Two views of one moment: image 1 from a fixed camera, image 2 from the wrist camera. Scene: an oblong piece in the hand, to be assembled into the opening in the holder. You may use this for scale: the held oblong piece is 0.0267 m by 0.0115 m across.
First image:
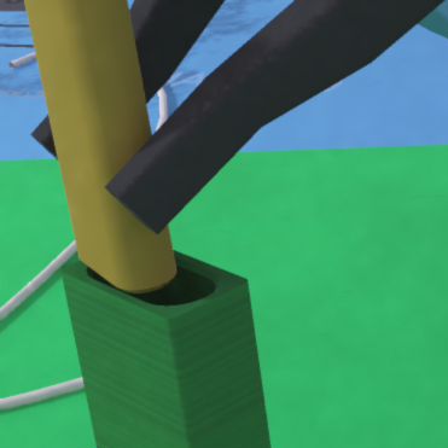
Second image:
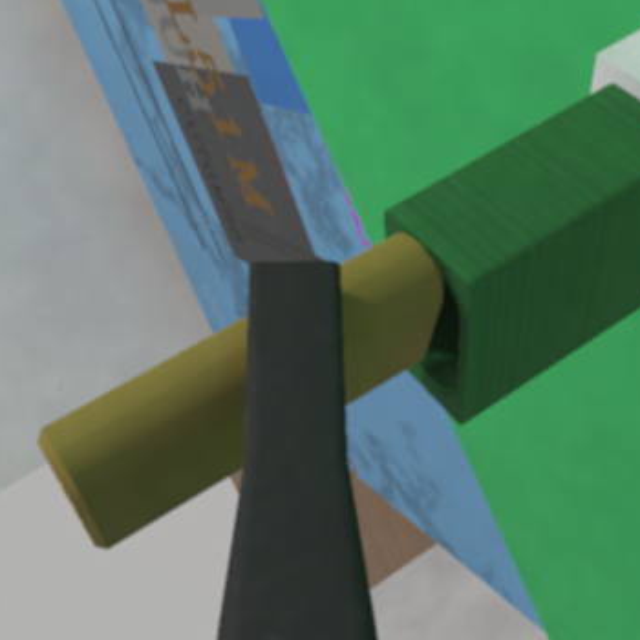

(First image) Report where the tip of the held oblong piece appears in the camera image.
(128, 269)
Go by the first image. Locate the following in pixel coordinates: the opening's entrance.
(152, 275)
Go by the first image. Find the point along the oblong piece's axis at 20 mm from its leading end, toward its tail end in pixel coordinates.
(107, 167)
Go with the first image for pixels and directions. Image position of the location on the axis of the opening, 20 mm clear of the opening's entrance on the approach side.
(134, 173)
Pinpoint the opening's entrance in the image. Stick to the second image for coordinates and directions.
(425, 324)
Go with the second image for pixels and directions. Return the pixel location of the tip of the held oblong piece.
(414, 297)
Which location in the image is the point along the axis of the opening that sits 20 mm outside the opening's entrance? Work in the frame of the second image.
(312, 393)
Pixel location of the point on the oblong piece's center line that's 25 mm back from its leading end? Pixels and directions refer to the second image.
(267, 382)
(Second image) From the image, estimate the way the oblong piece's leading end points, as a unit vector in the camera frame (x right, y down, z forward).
[0.83, -0.47, 0.29]
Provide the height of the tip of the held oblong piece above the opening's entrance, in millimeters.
1
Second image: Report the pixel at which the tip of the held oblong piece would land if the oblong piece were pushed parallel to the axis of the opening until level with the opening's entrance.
(417, 295)
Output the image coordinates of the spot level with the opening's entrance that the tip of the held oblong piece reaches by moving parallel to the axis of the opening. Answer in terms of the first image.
(128, 271)
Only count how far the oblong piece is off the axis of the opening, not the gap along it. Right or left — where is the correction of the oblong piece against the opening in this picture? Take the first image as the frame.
Right
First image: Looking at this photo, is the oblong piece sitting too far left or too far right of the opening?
It's sitting too far left.
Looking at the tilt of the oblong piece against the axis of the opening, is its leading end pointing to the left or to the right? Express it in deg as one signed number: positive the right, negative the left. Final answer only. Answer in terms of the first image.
1
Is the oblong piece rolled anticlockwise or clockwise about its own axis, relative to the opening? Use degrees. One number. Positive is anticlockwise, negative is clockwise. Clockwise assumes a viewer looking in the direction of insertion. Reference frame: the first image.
-12
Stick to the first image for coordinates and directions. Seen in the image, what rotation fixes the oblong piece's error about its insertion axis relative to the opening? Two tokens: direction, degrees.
anticlockwise 12
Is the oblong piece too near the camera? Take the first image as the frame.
No
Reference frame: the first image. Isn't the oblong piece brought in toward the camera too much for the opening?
No
